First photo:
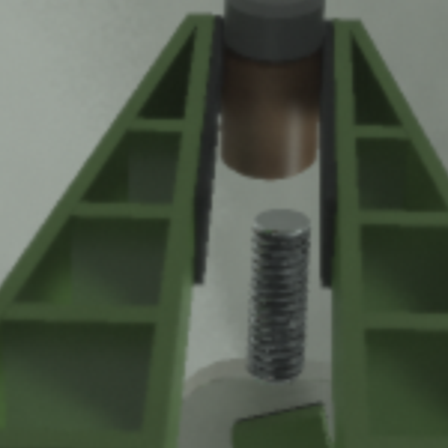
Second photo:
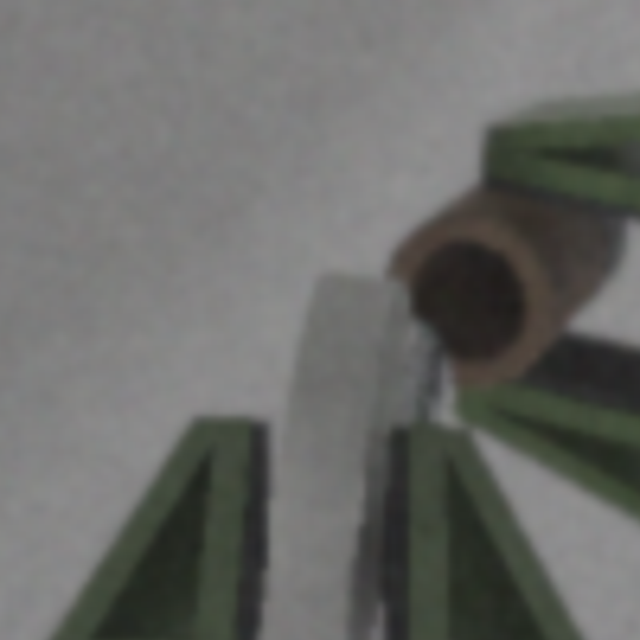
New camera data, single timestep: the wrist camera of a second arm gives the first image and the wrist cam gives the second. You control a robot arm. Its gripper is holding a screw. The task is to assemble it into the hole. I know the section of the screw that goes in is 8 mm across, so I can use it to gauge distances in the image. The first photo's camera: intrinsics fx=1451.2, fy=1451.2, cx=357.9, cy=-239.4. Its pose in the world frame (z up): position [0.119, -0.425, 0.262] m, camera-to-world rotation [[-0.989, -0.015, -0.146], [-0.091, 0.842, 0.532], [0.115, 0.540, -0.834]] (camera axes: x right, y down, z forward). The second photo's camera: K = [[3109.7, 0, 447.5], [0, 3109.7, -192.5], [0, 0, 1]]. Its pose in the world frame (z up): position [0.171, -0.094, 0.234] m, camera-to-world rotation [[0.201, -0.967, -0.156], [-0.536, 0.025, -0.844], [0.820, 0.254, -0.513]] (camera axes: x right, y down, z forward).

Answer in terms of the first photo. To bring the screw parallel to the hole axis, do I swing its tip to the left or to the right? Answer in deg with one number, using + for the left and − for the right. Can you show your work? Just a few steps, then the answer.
Tip at (282, 219)
20 mm back along its center line: (275, 363)
If it were straight, that would be at (276, 346)
The difference has a component of 0.3 px to the left
At about 7.36 px/mm, that's 0.3 / 7.36 = 0.0 mm
Its back end leans asin(0.0 / 20) = 0° that way
=> 0

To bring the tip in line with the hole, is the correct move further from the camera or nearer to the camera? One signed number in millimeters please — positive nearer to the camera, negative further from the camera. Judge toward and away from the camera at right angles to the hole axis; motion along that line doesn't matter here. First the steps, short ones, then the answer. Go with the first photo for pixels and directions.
The first photo: tip at (282, 219), hole at (268, 154)
The second photo: tip at (395, 368), hole at (465, 301)
Let g be the gap along the axis, d the offset away from the first photo's camera, and s the offset to the right in the first photo
s ≈ 2.3 mm
In the first photo it looks 8.4 mm out along the axis: 0.85 g - 0.53 d = 8.4
In the second photo it looks 6.5 mm out along the axis: 0.37 g + 0.62 d + 0.69 s = 6.5
Solving: g = 10.8 mm, d = 1.5 mm
=> 1.5

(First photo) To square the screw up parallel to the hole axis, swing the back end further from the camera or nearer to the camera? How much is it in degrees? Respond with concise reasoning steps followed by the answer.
Tip at (282, 219)
20 mm back along its center line: (275, 363)
If it were straight, that would be at (276, 346)
The difference has a component of 19.6 px nearer to the camera
At about 4.98 px/mm, that's 19.6 / 4.98 = 3.9 mm
Its back end leans asin(3.9 / 20) = 11° that way, so its tip points further from the camera
=> 11° further

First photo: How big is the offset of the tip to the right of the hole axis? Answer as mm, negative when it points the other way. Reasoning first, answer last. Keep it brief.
Tip at (282, 219), hole at (268, 154)
Gap along the axis ≈ 10.8 mm
Pushed straight in, it lands at (285, 148)
Its miss has a component of 17.4 px to the right
Scale that way ≈ 7.65 px/mm
Offset = 17.4 / 7.65 = 2.3 mm
=> 2.3
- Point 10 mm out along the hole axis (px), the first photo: (265, 221)
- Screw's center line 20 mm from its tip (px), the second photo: (357, 464)
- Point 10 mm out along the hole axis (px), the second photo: (423, 337)
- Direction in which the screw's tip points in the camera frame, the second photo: [0.10, -0.12, 0.99]
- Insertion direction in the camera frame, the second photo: [0.29, -0.09, 0.95]
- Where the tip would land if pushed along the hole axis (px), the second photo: (441, 328)
